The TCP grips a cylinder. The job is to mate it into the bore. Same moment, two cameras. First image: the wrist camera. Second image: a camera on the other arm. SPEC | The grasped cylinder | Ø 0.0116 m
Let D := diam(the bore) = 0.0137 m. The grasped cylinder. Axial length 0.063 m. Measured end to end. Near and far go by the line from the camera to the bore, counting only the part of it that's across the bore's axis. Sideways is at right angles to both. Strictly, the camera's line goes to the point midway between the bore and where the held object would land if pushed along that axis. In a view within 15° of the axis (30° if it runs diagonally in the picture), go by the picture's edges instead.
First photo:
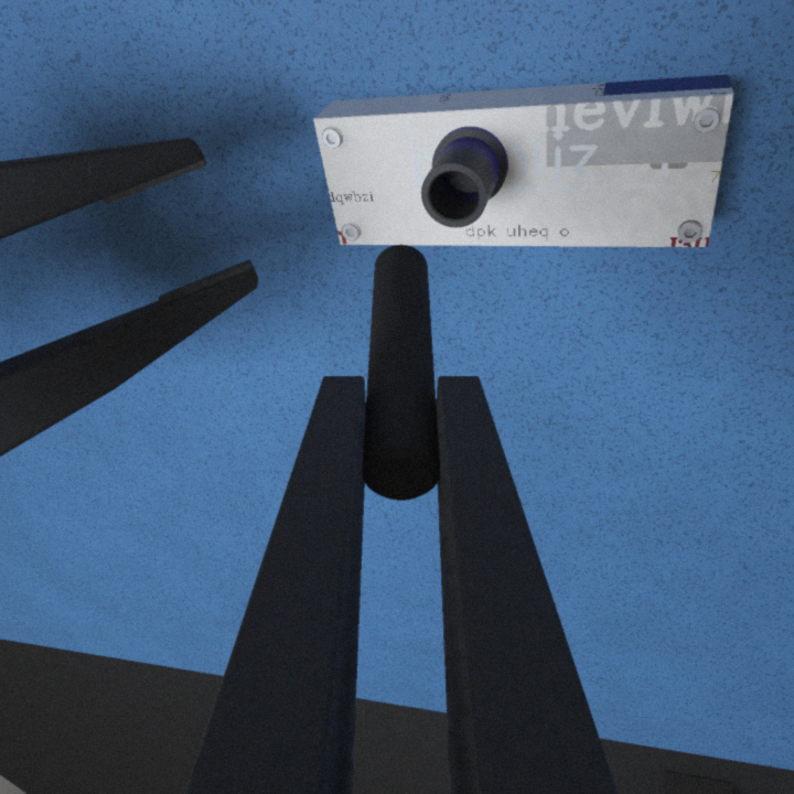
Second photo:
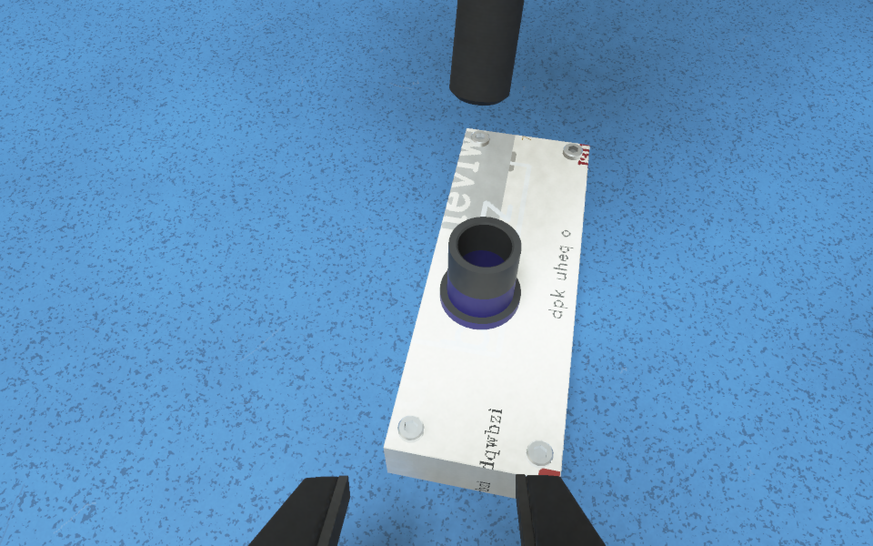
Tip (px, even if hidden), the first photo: [401, 266]
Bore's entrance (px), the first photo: [453, 196]
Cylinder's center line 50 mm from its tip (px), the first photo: [401, 421]
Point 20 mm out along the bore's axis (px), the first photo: [435, 230]
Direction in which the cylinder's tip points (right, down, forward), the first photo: [0.00, -0.65, 0.76]
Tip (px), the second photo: [478, 95]
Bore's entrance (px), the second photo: [485, 244]
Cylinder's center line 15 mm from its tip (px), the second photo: [488, 15]
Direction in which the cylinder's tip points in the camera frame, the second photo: [-0.08, 0.79, 0.61]
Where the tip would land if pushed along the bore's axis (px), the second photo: [468, 244]
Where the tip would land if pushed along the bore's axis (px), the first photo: [449, 182]

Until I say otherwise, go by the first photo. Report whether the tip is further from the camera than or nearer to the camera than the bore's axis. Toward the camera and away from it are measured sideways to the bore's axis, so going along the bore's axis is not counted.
Nearer

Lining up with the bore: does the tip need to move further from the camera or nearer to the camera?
Further

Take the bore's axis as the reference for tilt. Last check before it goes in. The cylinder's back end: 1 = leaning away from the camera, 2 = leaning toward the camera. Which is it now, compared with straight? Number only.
2

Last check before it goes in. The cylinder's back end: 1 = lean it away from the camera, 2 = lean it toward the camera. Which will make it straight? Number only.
1

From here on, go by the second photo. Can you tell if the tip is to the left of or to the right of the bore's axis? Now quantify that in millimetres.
Left, 4.1 mm
